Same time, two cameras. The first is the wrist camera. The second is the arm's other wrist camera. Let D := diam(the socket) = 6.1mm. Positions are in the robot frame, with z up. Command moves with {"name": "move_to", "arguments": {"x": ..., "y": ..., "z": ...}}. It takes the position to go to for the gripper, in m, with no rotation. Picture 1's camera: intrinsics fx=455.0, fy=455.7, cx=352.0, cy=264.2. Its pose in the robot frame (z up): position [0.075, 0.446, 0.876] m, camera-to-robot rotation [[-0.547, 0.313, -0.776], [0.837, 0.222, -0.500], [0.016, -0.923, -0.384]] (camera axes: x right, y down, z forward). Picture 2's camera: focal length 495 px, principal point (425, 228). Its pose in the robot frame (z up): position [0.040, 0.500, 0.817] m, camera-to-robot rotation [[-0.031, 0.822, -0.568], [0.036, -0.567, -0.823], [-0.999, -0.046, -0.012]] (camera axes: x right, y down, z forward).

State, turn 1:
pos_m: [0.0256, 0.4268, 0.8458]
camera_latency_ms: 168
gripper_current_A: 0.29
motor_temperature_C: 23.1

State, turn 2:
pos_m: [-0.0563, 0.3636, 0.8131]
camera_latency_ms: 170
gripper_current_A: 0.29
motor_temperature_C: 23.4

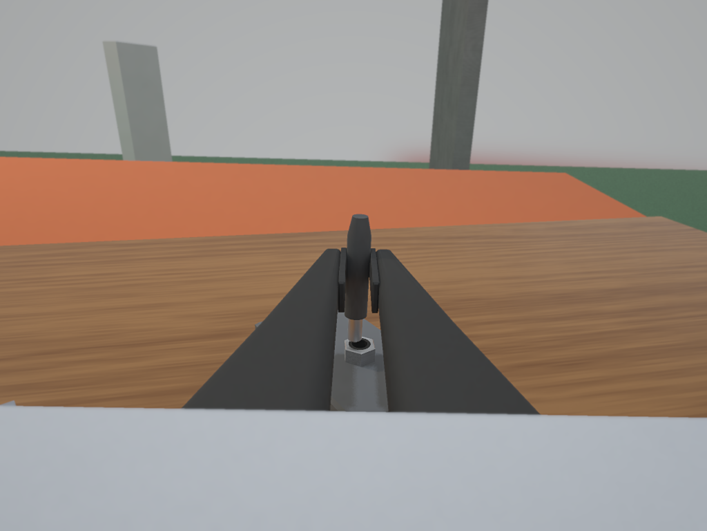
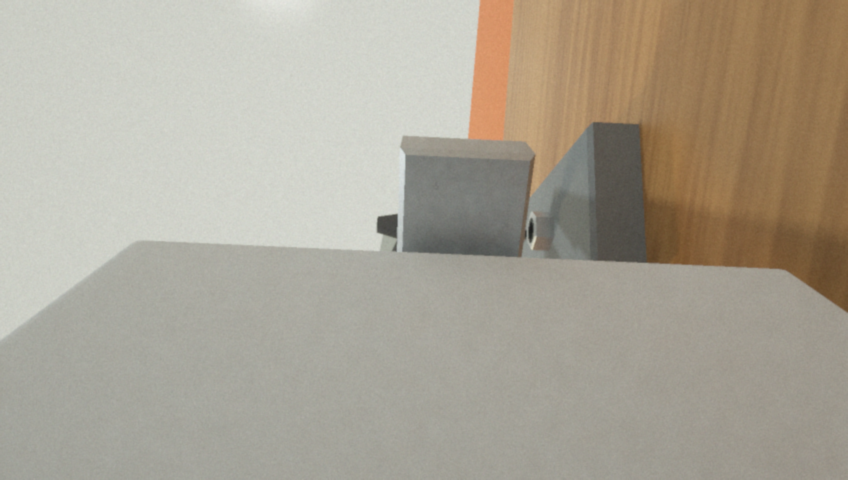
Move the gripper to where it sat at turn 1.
{"name": "move_to", "arguments": {"x": 0.0256, "y": 0.4268, "z": 0.8458}}

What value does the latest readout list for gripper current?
0.29 A
